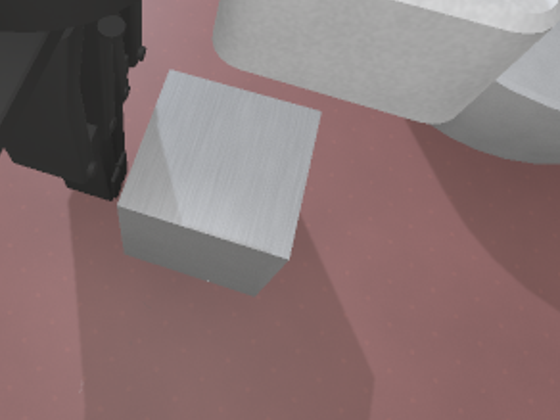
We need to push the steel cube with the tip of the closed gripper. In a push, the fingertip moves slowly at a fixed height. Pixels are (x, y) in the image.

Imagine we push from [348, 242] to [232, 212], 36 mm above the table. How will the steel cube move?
It slides, and turns clockwise by about 15° (seen from above).
